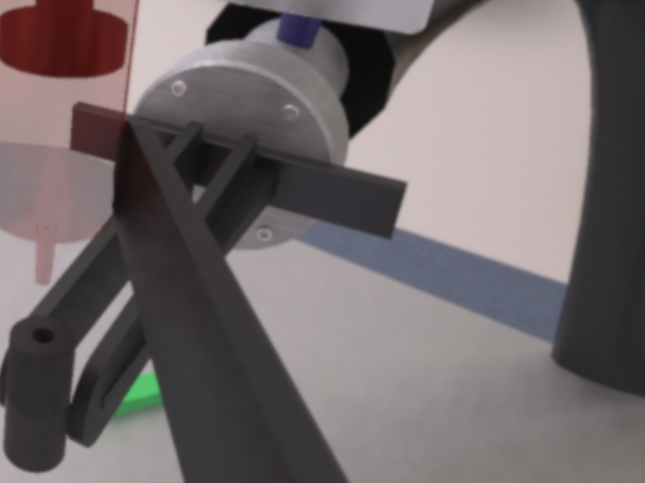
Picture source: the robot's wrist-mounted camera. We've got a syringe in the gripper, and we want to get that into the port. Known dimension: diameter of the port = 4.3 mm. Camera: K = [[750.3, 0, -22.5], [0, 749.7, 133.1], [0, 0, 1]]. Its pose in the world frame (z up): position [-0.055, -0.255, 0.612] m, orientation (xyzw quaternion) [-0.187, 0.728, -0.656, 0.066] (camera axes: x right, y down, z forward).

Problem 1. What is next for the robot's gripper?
Shift the syringe 1 mm right and 8 mm towards the camera. Then push it straight in.

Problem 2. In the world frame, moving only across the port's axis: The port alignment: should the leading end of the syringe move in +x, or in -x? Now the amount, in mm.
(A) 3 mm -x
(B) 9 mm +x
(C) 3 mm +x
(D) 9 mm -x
A

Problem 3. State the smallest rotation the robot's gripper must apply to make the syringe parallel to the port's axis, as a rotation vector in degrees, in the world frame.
[0, 0, 0]

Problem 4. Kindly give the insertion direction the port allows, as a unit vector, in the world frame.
[0.00, -0.31, -0.95]

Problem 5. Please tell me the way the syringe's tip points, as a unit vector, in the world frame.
[0.00, -0.31, -0.95]
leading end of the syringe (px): [42, 281]
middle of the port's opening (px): [43, 335]
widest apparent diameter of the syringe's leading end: 16 px
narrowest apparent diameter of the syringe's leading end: 9 px
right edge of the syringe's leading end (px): [50, 281]
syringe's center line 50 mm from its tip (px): [62, 27]
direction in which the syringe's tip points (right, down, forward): [-0.03, 0.91, 0.42]
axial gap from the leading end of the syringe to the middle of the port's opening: 6 mm
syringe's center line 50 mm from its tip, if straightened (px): [62, 27]
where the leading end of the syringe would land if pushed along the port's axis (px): [40, 307]
